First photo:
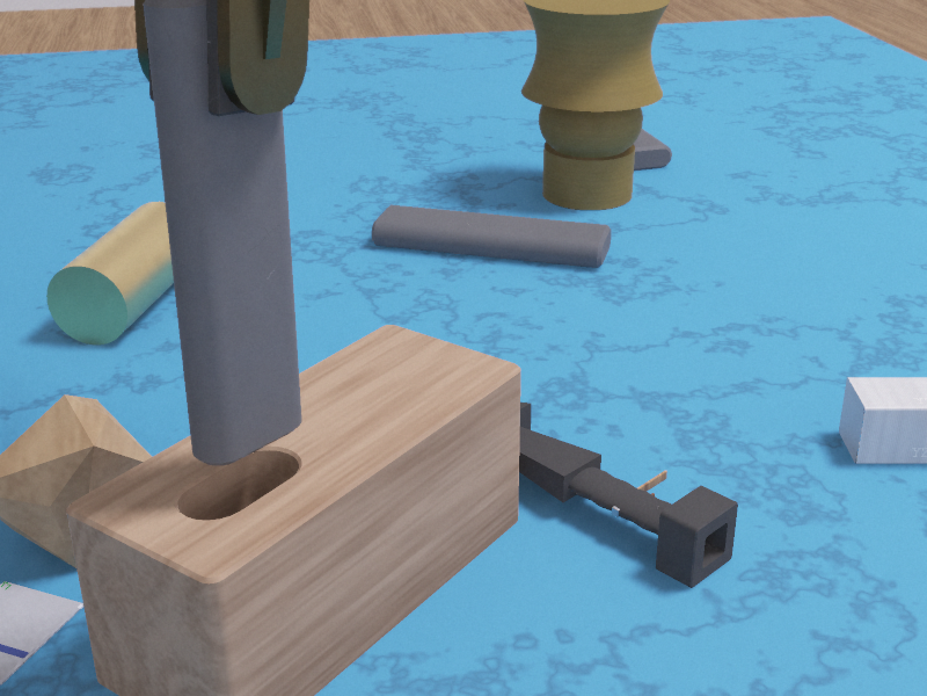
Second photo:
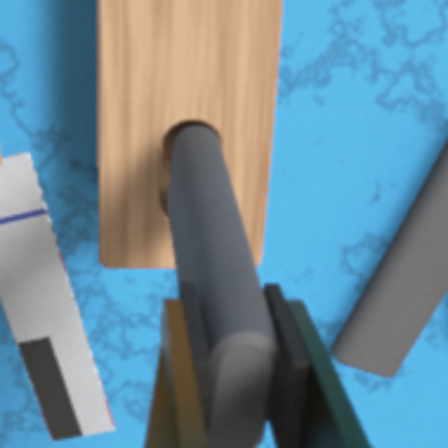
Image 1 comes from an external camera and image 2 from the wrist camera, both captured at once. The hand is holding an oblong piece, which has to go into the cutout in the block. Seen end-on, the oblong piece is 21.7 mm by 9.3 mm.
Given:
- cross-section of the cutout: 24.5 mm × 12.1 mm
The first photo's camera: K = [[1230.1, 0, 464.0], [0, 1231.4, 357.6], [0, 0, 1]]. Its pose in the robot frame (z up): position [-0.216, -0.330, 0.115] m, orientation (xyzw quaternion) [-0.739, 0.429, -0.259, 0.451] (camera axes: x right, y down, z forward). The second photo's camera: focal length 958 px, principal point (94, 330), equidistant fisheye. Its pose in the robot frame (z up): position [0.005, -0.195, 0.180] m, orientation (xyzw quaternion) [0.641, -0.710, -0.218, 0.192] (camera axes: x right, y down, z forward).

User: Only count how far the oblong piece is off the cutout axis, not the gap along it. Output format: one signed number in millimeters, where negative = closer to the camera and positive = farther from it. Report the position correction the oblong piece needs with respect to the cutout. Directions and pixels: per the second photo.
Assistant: 3.3

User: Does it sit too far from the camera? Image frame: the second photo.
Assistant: No.

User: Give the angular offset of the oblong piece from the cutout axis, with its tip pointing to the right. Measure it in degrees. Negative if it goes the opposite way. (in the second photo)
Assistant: 0

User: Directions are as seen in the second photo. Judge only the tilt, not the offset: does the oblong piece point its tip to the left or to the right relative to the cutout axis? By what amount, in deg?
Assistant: 0°

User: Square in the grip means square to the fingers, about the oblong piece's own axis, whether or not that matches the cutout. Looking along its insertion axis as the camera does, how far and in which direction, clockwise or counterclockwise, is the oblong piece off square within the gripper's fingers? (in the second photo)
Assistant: It's 4° clockwise off square in the fingers.

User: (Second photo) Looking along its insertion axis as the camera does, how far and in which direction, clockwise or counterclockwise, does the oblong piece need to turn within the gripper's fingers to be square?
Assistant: It needs to turn 4° counterclockwise in the fingers.

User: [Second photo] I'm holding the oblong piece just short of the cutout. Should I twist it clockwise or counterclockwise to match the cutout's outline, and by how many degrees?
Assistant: Counterclockwise, 4 degrees.

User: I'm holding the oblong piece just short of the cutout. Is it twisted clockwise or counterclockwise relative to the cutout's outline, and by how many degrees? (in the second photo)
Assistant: Clockwise, 4 degrees.
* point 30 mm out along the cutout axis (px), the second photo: (203, 243)
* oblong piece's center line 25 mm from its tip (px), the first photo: (237, 309)
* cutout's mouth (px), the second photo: (190, 175)
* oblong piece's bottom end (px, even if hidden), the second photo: (192, 173)
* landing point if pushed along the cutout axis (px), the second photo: (190, 160)
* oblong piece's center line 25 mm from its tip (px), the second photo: (204, 229)

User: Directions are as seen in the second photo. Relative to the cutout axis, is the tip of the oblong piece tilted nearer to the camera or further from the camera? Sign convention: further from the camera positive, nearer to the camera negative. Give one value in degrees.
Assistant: 1

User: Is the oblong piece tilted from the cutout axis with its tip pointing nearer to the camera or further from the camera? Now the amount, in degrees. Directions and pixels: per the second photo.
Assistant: 1° further
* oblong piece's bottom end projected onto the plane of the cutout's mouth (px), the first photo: (252, 472)
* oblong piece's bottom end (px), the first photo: (248, 441)
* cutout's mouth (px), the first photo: (239, 481)

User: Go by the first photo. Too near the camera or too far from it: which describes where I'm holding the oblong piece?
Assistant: Too far from it.

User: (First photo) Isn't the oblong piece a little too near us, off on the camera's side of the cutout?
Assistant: No
